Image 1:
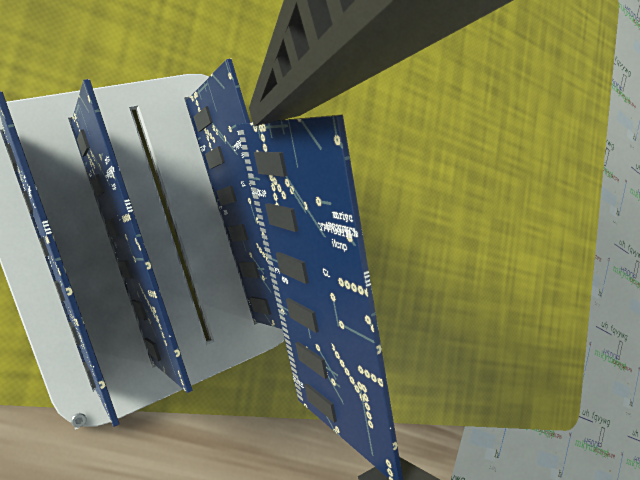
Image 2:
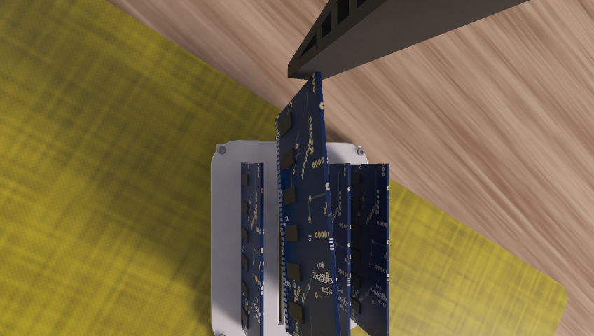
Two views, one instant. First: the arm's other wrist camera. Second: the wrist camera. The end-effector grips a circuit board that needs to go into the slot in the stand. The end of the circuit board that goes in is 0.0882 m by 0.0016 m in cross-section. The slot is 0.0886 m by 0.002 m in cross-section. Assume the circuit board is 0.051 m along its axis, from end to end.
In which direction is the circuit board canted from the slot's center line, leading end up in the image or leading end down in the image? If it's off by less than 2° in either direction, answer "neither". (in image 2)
Down
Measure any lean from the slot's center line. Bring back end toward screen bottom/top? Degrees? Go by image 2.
Toward screen bottom, 11°
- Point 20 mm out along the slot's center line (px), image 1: (187, 225)
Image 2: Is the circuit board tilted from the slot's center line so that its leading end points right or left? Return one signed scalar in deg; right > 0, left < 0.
-1
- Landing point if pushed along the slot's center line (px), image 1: (220, 269)
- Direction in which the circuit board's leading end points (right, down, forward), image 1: [-0.51, -0.15, 0.84]
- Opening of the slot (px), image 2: (280, 243)
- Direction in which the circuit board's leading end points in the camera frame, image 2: [-0.31, 0.19, 0.93]
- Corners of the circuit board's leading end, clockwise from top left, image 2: (275, 124), (278, 124), (289, 324), (285, 325)
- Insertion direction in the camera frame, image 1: [-0.49, 0.03, 0.87]
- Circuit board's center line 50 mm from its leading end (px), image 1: (372, 320)
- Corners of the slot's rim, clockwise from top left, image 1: (133, 113), (138, 112), (210, 336), (205, 338)
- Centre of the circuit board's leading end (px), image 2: (281, 219)
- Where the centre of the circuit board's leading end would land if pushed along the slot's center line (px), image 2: (258, 208)
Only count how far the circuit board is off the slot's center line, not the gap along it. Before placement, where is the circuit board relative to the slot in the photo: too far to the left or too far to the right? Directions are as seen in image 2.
It's too far to the left.
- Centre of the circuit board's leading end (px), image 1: (272, 272)
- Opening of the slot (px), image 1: (173, 228)
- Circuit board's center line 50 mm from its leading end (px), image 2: (328, 209)
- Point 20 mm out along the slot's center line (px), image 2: (291, 251)
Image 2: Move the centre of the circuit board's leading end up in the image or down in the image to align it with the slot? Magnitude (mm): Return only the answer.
Down, 20.1 mm
